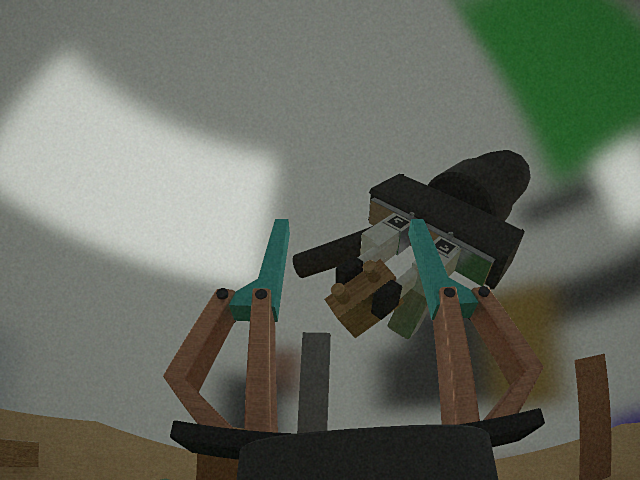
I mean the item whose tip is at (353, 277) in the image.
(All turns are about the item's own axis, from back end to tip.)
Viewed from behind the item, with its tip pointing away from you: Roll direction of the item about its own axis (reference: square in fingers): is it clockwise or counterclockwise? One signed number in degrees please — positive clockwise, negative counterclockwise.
-16

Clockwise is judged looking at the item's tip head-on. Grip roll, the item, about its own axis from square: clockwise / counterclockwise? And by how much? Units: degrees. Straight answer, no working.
16° clockwise
